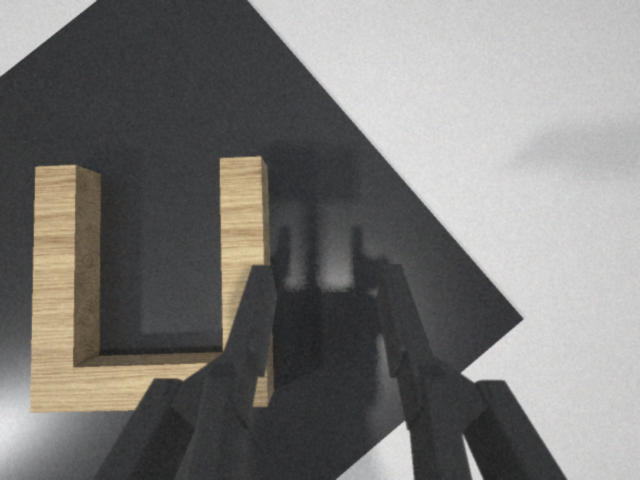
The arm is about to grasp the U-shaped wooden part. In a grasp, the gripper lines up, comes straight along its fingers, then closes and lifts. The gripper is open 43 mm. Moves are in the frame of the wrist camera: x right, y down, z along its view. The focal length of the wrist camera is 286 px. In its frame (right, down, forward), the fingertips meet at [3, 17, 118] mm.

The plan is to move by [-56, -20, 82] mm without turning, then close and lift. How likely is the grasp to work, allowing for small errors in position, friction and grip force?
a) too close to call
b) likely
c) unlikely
b

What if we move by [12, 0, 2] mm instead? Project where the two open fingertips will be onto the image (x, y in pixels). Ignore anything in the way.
[304, 280] and [407, 280]

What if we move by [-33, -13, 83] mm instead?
[245, 246] and [306, 245]

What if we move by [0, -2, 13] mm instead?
[278, 272] and [373, 272]

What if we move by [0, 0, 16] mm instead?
[279, 276] and [371, 276]
